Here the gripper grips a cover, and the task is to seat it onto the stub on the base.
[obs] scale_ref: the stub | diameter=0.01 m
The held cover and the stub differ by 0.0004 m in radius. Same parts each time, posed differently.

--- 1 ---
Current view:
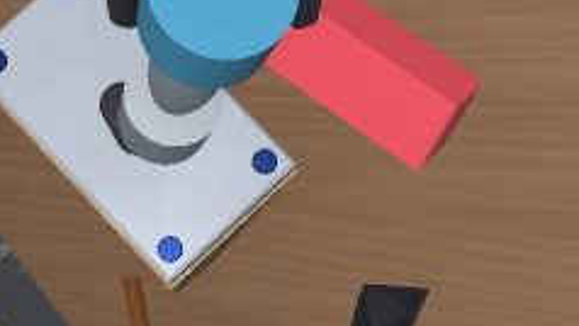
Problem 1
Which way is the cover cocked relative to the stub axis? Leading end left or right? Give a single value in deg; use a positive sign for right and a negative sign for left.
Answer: -9.1
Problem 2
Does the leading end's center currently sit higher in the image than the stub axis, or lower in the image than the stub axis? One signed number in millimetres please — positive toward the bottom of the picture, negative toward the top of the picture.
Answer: 4
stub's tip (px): (123, 104)
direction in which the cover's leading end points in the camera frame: [-0.16, 0.15, 0.98]

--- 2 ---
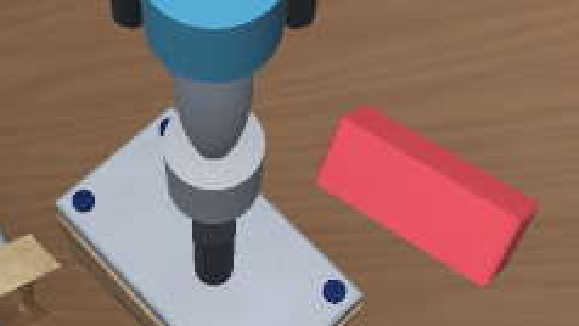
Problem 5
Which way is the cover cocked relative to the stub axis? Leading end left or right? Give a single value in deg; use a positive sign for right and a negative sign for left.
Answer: 0.0
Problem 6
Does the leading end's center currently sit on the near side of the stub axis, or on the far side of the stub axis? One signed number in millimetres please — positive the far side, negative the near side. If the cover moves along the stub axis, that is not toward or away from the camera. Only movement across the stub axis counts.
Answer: 0
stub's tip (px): (213, 224)
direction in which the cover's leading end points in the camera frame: [-0.01, 0.36, 0.93]

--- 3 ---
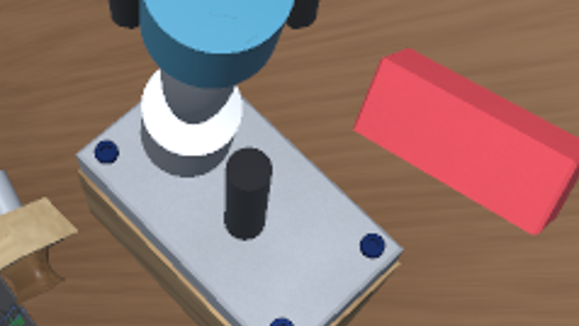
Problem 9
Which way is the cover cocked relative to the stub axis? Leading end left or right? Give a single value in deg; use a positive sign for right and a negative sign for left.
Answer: -4.9
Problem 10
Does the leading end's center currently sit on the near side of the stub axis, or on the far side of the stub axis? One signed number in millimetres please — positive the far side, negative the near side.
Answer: 4
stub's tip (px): (249, 168)
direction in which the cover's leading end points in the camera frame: [-0.09, 0.20, 0.98]

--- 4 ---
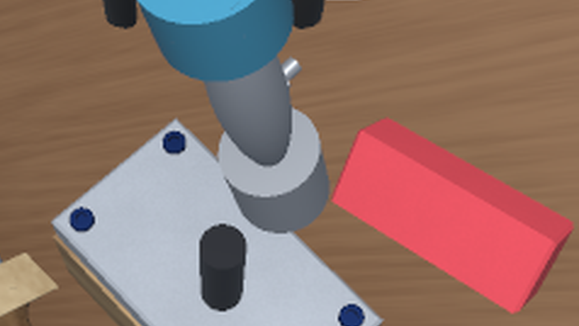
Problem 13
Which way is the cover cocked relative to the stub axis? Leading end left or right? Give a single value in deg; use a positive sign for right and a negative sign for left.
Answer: 11.9
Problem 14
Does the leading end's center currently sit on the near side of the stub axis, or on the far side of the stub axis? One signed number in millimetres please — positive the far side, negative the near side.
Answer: 9
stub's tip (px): (222, 246)
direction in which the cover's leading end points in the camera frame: [0.20, 0.39, 0.90]

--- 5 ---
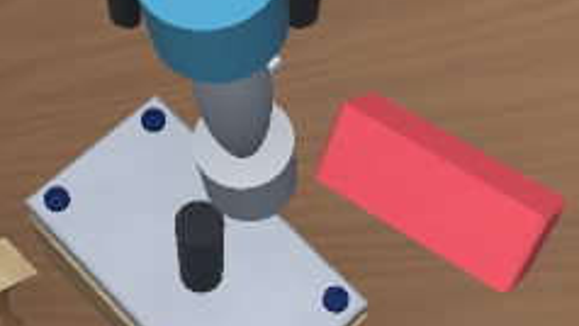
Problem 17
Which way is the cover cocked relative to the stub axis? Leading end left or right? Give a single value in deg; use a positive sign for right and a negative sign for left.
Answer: 6.3
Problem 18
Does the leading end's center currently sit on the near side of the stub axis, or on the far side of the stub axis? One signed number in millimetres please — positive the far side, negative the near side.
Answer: 9
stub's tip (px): (199, 223)
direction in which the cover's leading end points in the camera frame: [0.10, 0.35, 0.93]

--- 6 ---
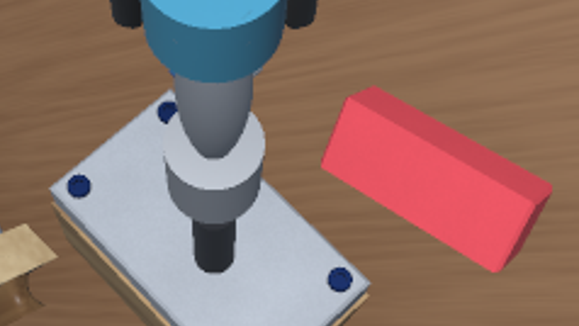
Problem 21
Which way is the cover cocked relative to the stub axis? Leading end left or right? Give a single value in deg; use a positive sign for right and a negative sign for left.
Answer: -0.2
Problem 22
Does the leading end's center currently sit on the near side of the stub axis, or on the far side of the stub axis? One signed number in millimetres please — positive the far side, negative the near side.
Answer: 0
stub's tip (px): (213, 208)
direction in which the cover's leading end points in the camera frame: [-0.01, 0.36, 0.93]

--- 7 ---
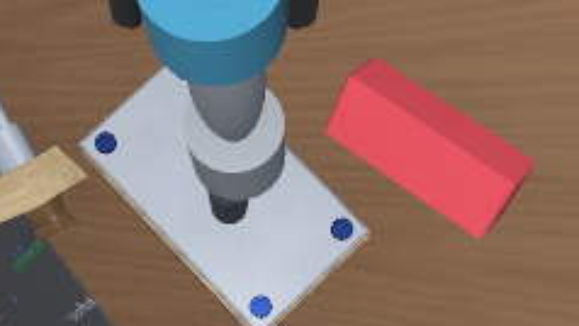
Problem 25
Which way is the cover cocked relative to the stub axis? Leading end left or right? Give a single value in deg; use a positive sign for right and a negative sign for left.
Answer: 2.6
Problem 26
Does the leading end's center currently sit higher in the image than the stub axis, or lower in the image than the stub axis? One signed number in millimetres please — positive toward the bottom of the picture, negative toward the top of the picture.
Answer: 1
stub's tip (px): (227, 184)
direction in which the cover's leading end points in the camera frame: [0.07, 0.28, 0.96]

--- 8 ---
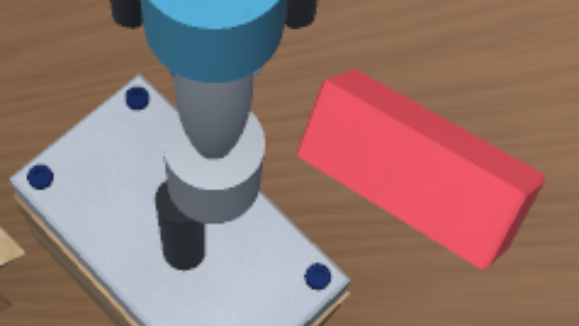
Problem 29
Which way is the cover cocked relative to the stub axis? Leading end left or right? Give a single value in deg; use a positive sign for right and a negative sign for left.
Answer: 0.0
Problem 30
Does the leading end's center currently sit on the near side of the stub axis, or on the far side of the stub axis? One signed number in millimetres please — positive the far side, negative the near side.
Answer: 4
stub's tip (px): (179, 199)
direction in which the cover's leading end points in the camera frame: [-0.01, 0.36, 0.93]
